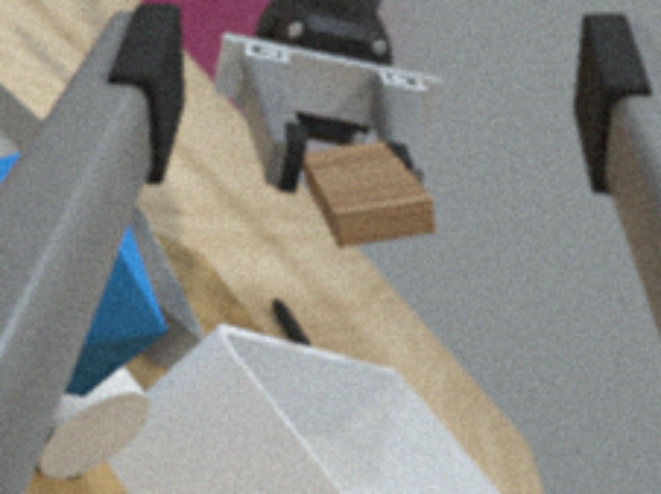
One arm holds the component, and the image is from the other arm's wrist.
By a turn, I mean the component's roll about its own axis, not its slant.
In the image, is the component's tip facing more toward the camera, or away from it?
Toward
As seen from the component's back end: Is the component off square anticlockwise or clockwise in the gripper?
Clockwise
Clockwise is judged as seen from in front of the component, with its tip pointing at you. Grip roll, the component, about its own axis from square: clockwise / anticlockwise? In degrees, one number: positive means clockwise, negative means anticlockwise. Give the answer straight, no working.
-19
